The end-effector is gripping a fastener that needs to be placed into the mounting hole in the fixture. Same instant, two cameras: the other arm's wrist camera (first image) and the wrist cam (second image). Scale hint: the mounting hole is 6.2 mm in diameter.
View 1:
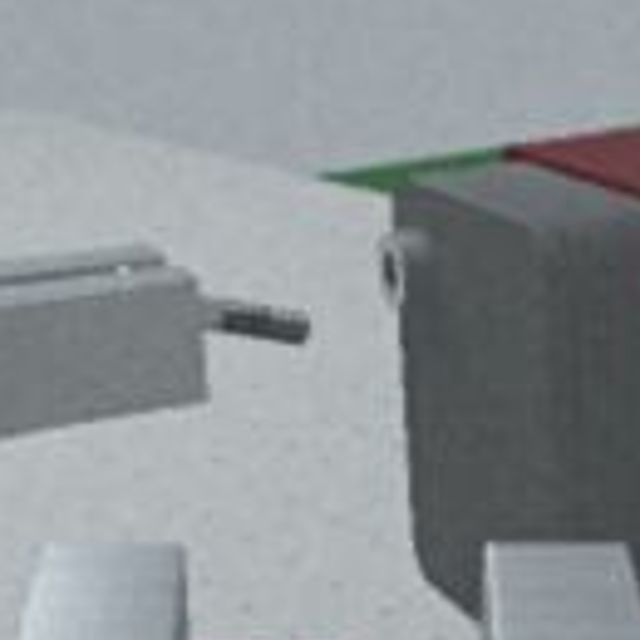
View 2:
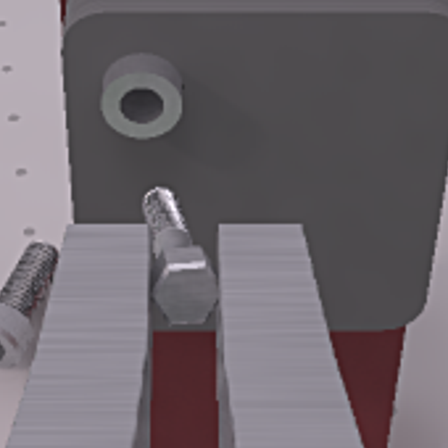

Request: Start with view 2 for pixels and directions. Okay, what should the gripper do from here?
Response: Tilt the fastener's rear end 7° left and 19° to the far side, pivoting on its tip. Shift the fastener 2.9 mm left and 5.8 mm to the near side. Then guide it straight in.
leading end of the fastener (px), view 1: (303, 329)
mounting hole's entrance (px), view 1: (390, 272)
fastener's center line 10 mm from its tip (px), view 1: (240, 318)
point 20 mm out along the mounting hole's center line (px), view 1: (256, 290)
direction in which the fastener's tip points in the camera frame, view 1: [0.87, 0.10, 0.47]
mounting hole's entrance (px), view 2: (141, 105)
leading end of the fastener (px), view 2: (160, 204)
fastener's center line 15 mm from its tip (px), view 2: (173, 248)
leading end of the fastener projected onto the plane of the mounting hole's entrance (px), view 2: (161, 139)
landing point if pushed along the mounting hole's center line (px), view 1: (399, 316)
